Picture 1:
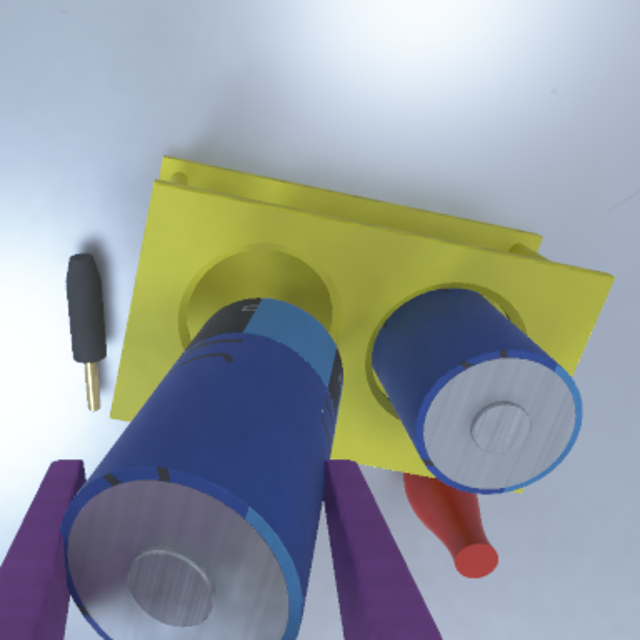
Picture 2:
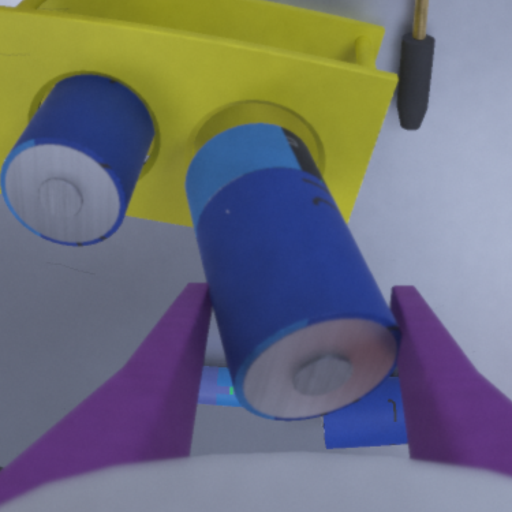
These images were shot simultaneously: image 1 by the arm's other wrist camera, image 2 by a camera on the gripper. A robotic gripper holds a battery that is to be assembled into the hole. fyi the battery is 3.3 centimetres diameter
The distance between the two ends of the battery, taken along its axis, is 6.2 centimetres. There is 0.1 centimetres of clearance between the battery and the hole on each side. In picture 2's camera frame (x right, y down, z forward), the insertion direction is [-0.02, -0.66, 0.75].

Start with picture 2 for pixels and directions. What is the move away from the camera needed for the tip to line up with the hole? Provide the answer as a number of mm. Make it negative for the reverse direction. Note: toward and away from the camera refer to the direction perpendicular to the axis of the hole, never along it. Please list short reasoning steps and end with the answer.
Picture 2: tip at [249, 178], hole at [254, 162]
Picture 1: tip at [266, 369], hole at [260, 322]
Let g be the gap along the axis, d the offset away from picture 2's camera, and s the offset to the right in picture 2
s ≈ -0.7 mm
In picture 2 it looks 4.3 mm out along the axis: 0.57 g + 0.82 d = 4.3
In picture 1 it looks 10.0 mm out along the axis: 0.42 g - 0.85 d - 0.32 s = 10.0
Solving: g = 14.1 mm, d = -4.5 mm
So: +4.5
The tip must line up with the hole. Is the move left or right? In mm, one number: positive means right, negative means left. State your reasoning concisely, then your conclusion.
Tip at [249, 178], hole at [254, 162]
Gap along the axis ≈ 14.1 mm
Pushed straight in, it lands at [253, 147]
Its miss has a component of 2.6 px left
Scale that way ≈ 3.67 px/mm
Offset = 2.6 / 3.67 = 0.7 mm
So: +0.7
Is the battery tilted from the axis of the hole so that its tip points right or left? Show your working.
Tip at [249, 178]
50 mm back along its center line: [305, 328]
If it were straight, that would be at [231, 331]
The difference has a component of 73.7 px right
At about 5.15 px/mm, that's 73.7 / 5.15 = 14.3 mm
Its back end leans asin(14.3 / 50) = 17° that way, so its tip points left
So: Left
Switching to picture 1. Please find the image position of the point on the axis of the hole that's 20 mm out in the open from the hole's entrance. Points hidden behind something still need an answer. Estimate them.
[269, 363]
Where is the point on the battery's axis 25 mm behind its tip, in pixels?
[239, 431]
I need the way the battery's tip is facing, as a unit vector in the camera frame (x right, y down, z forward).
[0.29, -0.27, 0.92]
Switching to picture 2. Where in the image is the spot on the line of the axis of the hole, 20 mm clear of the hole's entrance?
[248, 207]
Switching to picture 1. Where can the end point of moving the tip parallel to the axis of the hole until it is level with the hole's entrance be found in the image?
[260, 340]
